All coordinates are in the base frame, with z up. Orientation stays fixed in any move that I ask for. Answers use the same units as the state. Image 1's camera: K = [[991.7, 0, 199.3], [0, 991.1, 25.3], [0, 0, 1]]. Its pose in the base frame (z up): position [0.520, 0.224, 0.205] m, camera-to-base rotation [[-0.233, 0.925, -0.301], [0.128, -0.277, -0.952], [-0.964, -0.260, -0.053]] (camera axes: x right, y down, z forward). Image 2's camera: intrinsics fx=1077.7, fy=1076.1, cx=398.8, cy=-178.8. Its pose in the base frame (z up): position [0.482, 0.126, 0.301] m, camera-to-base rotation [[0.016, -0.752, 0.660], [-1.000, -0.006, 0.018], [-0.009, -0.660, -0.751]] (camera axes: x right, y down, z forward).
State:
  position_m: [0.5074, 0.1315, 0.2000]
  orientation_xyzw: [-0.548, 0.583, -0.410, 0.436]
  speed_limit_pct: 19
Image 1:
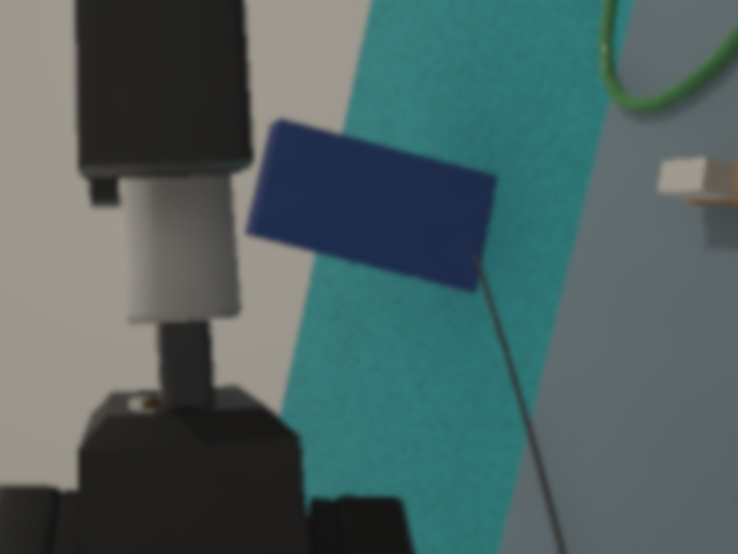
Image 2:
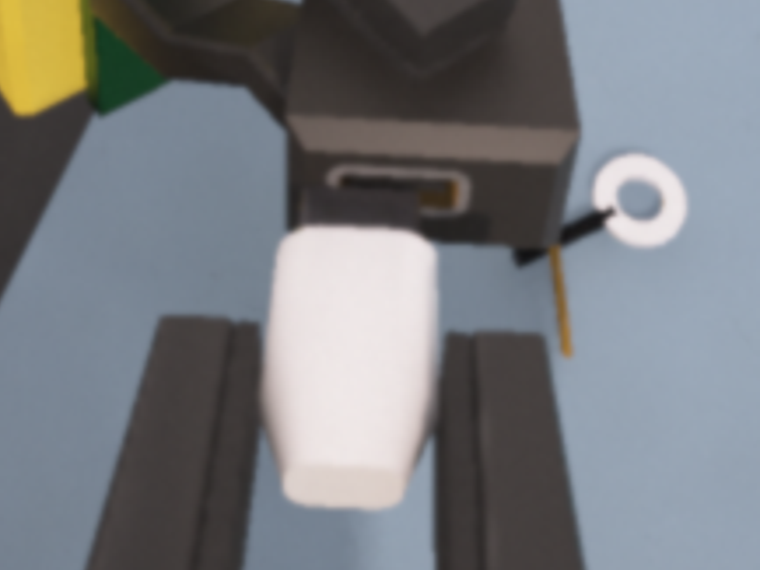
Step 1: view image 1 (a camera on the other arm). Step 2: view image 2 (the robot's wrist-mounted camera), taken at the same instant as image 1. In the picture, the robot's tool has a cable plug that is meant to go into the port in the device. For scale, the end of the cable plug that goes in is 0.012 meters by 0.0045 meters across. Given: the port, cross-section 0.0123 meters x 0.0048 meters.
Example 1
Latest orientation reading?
[-0.548, 0.583, -0.410, 0.436]
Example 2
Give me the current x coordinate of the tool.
0.5074 m
